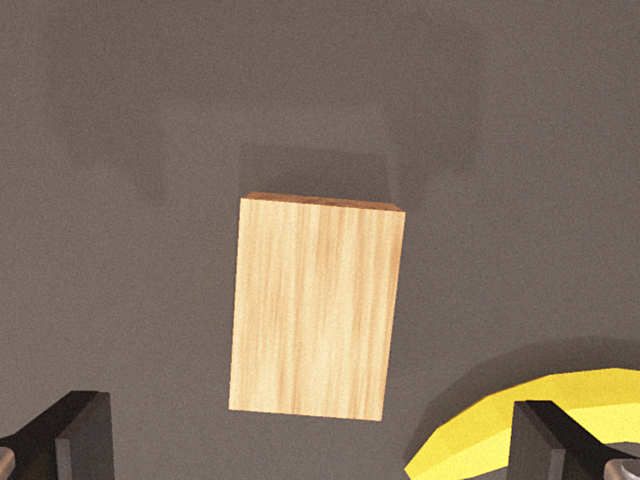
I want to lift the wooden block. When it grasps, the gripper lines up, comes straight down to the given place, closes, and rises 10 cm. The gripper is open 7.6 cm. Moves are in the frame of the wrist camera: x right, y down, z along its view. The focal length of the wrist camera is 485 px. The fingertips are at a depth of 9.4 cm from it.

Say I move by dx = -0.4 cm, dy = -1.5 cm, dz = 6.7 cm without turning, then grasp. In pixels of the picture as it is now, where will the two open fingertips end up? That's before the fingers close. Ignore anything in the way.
[186, 315] and [416, 320]

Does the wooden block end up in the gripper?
Yes.

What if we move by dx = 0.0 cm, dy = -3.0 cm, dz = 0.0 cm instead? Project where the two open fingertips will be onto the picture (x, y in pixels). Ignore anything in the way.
[114, 292] and [507, 301]

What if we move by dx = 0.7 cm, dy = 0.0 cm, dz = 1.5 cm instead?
[174, 418] and [512, 425]

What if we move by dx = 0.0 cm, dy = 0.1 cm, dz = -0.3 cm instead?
[106, 459] and [514, 467]
